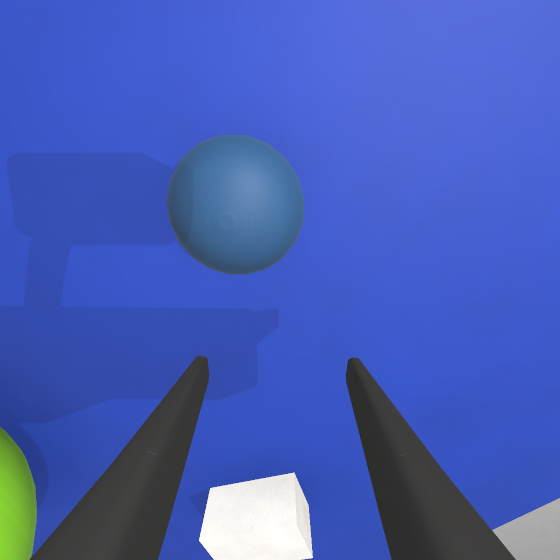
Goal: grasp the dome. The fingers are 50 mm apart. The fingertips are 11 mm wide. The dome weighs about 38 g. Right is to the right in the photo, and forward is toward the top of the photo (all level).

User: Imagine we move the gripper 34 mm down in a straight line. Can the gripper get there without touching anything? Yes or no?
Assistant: Yes
